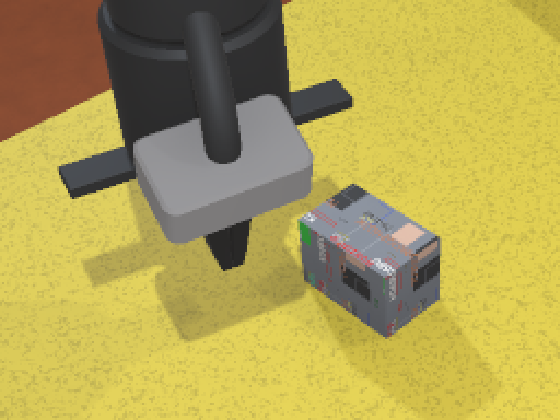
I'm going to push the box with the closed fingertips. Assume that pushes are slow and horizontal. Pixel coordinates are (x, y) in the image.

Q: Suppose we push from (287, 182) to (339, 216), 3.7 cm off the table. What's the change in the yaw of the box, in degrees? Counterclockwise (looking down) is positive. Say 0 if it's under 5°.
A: 0
